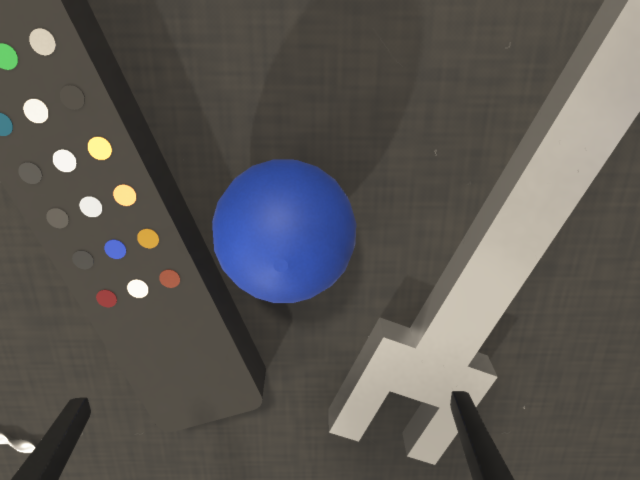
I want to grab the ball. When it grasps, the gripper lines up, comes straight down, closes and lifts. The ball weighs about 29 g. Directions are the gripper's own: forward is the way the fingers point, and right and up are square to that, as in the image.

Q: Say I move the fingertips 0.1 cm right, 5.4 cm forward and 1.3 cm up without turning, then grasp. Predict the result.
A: It's held firmly, and lifts cleanly.
